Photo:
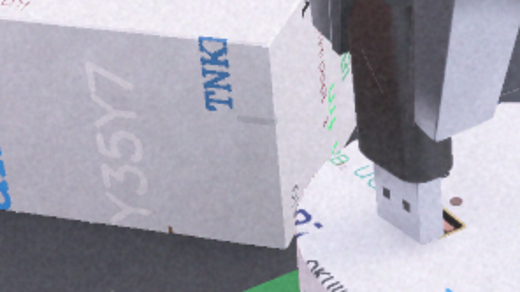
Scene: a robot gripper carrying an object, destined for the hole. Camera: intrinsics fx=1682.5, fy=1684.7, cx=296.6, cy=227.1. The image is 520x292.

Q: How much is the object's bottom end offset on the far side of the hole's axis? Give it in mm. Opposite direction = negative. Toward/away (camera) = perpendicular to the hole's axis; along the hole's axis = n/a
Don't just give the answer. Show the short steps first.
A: Tip at x=410, y=225, hole at x=428, y=213
Gap along the axis ≈ 0.5 mm
Pushed straight in, it lands at x=410, y=228
Its miss has a component of 13.9 px toward the camera
Scale that way ≈ 3.6 px/mm
Offset = 13.9 / 3.6 = 3.9 mm
Answer: -3.9

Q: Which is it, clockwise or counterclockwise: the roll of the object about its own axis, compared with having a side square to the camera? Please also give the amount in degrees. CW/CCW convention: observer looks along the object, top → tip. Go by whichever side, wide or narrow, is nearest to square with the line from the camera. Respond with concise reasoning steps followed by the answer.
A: Across its tip, its midline runs from x=398, y=230 to x=421, y=220
Square to the camera, that would run from x=396, y=226 to x=424, y=224
So it's rolled about 34° counterclockwise
Answer: counterclockwise, 34 degrees

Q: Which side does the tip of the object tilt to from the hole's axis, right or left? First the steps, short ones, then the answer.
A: Tip at x=410, y=225
30 mm back along its center line: x=397, y=53
If it were straight, that would be at x=404, y=57
The difference has a component of 7.2 px left
At about 6.81 px/mm, that's 7.2 / 6.81 = 1.1 mm
Its top leans asin(1.1 / 30) = 2° that way, so its tip points right
Answer: right

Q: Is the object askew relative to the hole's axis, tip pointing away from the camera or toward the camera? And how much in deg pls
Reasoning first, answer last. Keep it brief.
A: If it were straight, the object would be seen about 55° from end-on
It's seen about 58° from end-on
Its top leans 58 - 55 = 3° away from the camera, so its tip points toward the camera
Answer: toward, 3 degrees
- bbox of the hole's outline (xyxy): [393, 190, 464, 237]
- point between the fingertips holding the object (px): x=399, y=78
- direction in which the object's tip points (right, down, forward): [0.10, 0.85, 0.52]
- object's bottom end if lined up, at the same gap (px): x=428, y=211
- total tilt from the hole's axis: 3 degrees
